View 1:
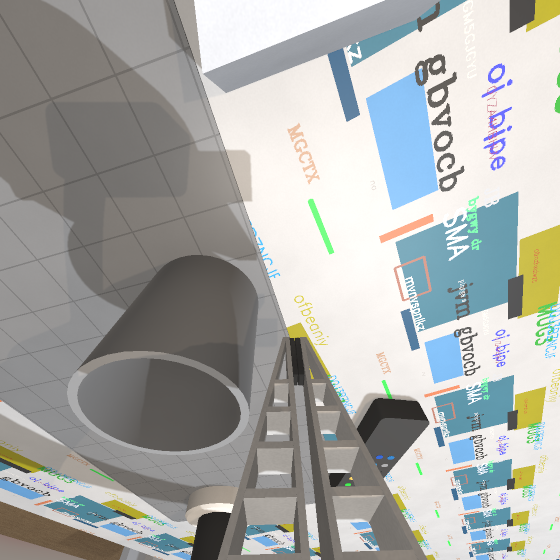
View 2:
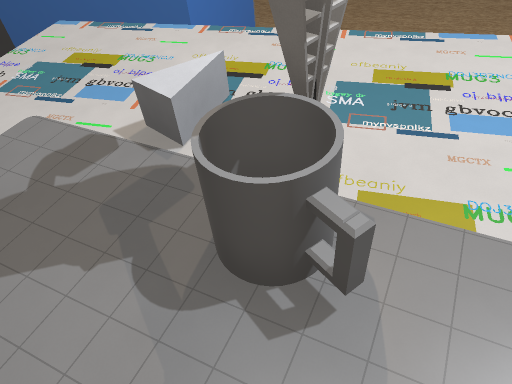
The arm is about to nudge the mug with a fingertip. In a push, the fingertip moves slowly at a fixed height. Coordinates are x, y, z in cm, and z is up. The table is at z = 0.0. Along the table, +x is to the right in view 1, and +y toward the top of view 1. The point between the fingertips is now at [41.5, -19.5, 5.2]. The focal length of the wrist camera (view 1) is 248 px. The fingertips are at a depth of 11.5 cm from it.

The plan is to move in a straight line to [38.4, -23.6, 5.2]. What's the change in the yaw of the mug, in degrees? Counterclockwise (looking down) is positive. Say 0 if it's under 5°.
-31

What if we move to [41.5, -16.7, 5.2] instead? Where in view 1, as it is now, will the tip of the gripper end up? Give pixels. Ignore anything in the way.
[296, 293]

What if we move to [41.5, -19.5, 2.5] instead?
[290, 306]

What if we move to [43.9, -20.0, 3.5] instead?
[335, 325]

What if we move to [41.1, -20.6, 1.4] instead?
[282, 311]
